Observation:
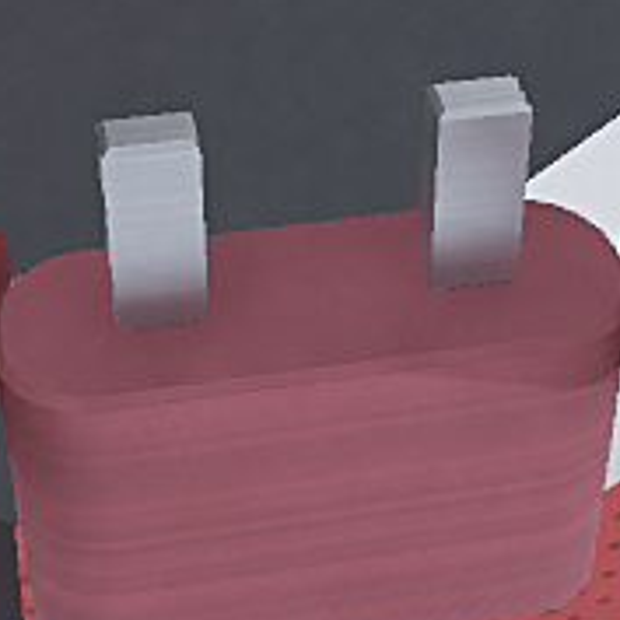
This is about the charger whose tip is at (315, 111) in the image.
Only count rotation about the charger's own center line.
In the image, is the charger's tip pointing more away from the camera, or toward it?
Toward

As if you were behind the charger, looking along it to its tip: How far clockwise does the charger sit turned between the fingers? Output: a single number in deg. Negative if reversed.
11

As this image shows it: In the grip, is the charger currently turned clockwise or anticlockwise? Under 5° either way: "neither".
Anticlockwise

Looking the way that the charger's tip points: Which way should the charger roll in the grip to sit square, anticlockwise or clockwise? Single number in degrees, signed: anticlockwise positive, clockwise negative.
11

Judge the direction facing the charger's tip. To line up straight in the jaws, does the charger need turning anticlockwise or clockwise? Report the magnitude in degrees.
Clockwise, 11°
